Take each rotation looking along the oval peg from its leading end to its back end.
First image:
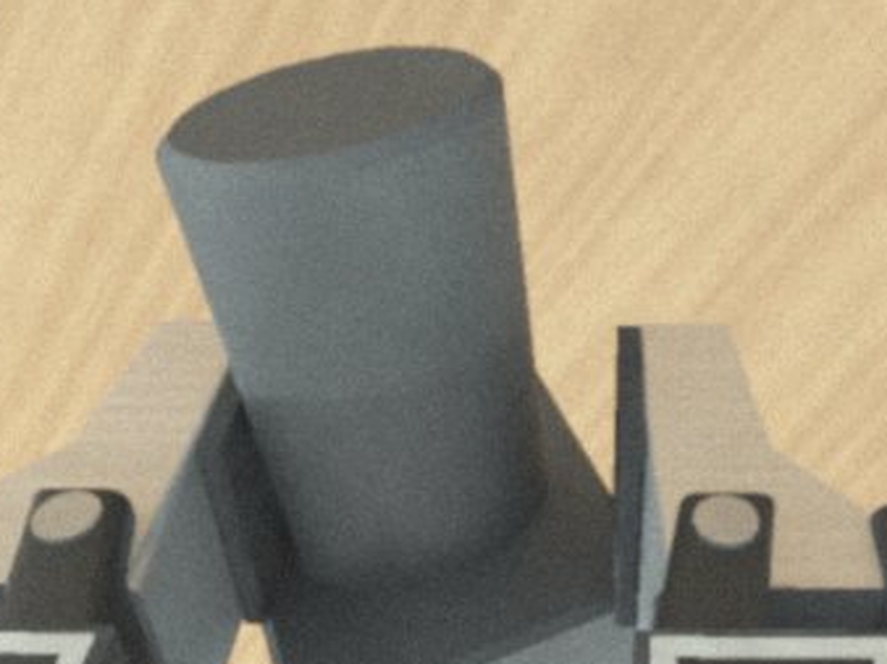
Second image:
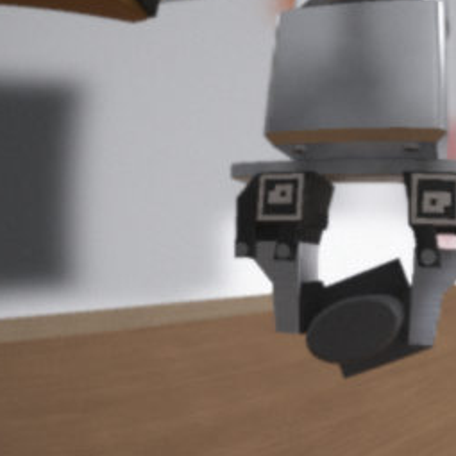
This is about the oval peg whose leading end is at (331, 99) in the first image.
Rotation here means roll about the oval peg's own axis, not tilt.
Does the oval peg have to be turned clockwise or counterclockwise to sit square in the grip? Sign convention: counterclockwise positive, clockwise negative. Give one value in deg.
-24
